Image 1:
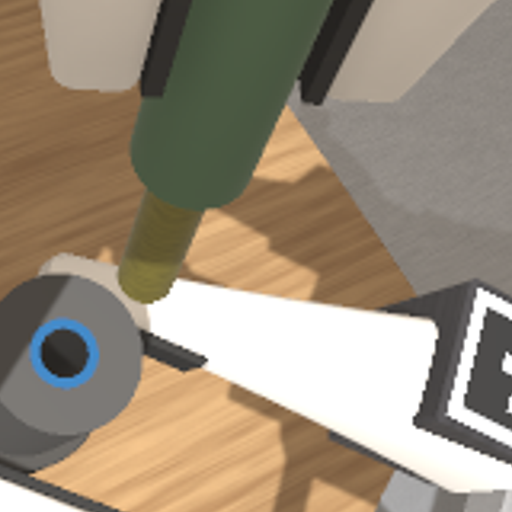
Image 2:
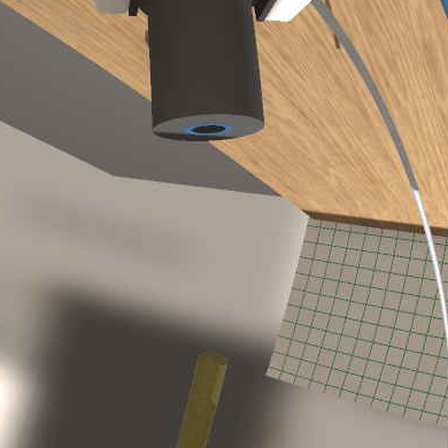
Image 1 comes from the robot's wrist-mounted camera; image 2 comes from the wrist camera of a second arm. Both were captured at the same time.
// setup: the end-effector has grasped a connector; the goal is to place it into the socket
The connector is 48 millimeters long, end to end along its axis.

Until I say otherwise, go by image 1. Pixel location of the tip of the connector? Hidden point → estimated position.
[144, 281]

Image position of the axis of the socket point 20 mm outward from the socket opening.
[126, 308]

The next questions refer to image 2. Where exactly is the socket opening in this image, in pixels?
[208, 129]

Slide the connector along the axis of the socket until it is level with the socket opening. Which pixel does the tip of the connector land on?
[209, 131]

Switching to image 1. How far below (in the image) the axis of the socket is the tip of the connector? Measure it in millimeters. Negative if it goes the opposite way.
0

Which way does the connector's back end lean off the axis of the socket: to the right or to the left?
Left

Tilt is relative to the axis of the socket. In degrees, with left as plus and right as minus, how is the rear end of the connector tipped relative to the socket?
+7°

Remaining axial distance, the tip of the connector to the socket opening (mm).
30 mm

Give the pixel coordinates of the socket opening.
[64, 353]

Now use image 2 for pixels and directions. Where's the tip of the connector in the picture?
[213, 355]

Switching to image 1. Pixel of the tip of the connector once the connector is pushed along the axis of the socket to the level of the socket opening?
[47, 353]

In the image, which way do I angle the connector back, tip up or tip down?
Tip up

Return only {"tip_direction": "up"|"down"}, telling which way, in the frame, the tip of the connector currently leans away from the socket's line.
{"tip_direction": "down"}

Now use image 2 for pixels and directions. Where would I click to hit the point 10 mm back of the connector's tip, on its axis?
[197, 420]

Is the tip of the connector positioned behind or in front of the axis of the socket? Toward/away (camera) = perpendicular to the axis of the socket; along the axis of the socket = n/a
Behind

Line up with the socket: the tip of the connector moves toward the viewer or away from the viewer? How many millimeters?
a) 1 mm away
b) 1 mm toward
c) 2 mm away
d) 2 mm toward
d
